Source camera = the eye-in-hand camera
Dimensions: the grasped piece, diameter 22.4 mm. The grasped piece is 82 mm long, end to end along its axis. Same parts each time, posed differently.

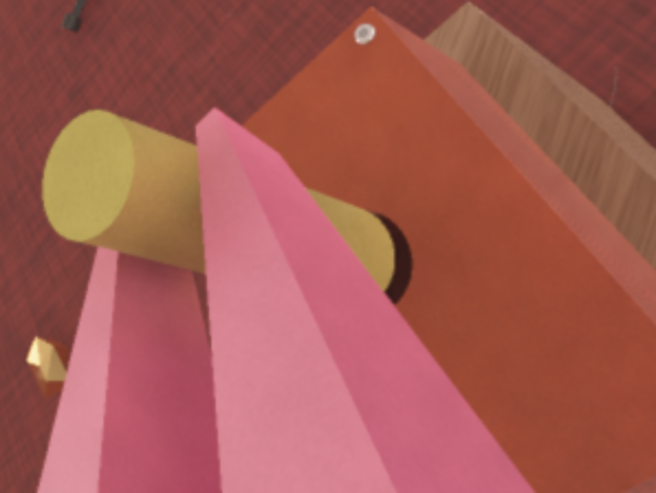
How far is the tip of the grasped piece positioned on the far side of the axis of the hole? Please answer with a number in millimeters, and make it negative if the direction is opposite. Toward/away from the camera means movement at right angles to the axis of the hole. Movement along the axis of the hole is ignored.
0.0
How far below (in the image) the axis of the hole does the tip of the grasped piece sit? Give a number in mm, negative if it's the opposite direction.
0.0
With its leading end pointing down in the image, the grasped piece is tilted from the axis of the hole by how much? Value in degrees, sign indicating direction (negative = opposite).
0
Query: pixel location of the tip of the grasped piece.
[346, 256]

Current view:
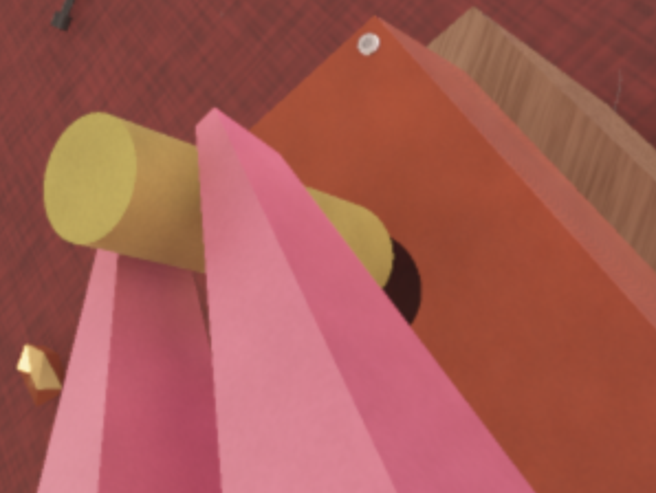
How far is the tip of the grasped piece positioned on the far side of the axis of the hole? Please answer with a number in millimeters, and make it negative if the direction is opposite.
6.8
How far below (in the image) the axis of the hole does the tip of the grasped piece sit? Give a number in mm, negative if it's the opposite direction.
-5.4
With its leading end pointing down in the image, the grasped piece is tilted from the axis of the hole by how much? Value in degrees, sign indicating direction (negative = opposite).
0
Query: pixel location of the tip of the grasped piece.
[344, 253]

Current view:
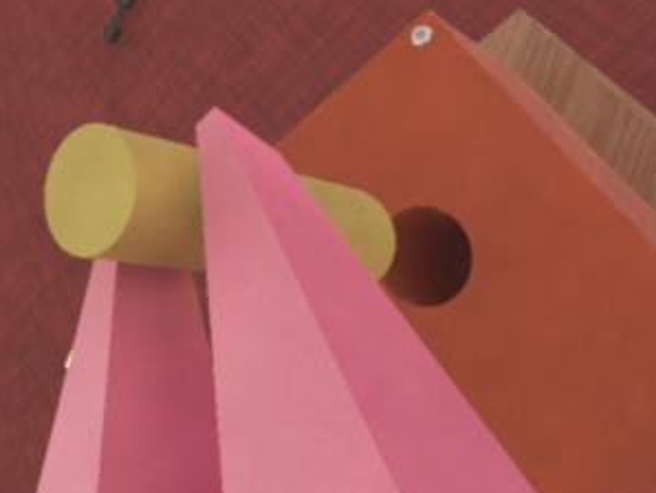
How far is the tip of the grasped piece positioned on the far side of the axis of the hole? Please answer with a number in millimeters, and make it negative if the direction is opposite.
5.4
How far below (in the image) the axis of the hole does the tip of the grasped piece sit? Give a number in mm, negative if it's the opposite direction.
2.5
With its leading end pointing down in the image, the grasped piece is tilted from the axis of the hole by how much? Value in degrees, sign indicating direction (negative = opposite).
-5
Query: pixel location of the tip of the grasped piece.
[347, 238]

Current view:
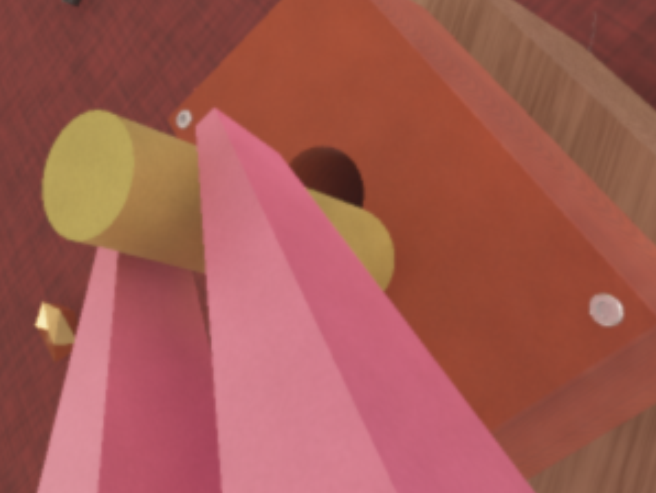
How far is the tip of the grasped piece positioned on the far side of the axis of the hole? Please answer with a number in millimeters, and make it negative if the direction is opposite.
-10.7
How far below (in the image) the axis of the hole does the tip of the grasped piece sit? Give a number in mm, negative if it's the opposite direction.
12.0
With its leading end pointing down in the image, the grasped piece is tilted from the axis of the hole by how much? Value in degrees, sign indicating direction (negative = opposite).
2
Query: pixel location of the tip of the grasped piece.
[346, 256]

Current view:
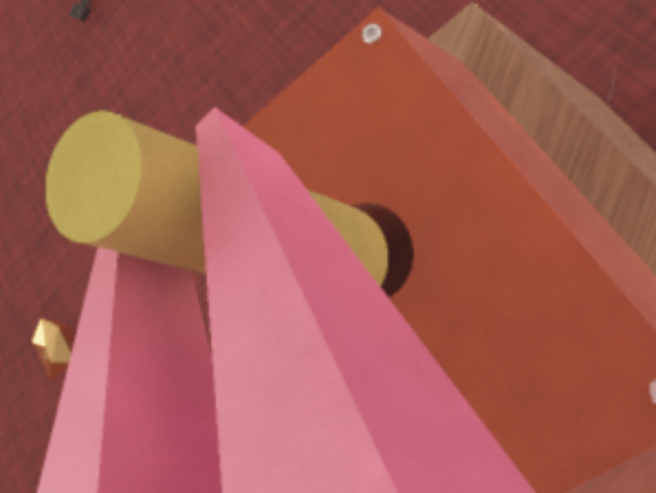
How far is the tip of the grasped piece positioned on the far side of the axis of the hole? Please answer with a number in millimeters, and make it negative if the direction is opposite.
-3.0
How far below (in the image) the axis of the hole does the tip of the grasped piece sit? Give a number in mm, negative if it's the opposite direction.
2.7
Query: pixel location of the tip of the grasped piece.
[340, 255]

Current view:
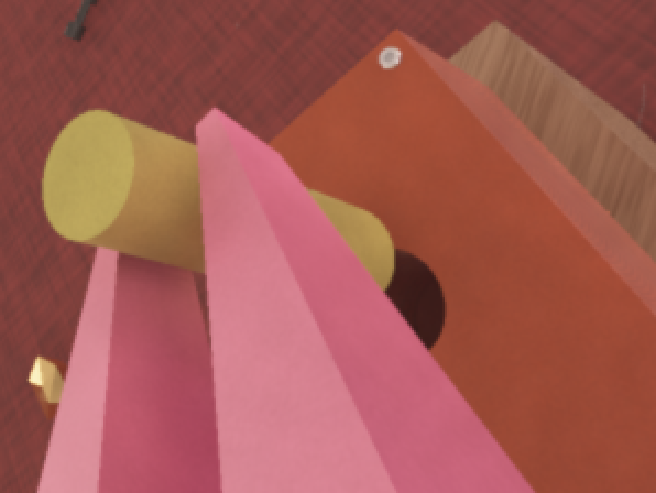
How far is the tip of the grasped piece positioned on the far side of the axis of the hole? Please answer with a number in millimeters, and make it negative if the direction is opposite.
10.6
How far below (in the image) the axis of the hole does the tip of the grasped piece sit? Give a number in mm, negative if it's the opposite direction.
-7.2
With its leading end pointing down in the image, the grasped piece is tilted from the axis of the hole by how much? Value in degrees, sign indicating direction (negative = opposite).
0
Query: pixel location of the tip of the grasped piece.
[346, 256]

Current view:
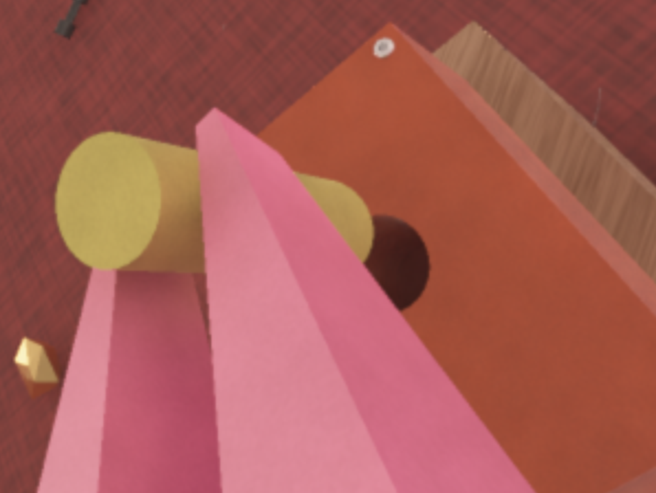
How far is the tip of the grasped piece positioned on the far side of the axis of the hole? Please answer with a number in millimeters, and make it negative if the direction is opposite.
5.0
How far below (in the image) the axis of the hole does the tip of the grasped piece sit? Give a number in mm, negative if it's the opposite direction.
-2.7
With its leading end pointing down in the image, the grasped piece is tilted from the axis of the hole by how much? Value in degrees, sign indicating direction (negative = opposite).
-7
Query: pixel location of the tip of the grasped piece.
[325, 228]

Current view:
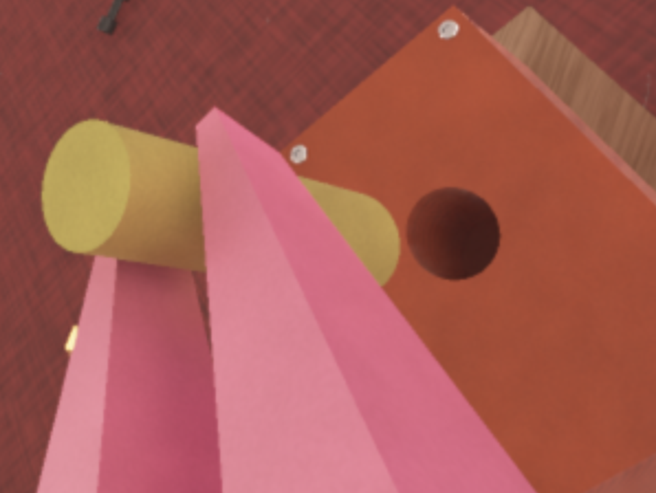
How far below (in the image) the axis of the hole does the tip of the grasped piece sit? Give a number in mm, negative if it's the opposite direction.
11.8
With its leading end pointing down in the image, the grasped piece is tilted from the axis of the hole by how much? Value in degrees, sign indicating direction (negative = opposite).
-6
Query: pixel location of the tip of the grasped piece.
[352, 242]
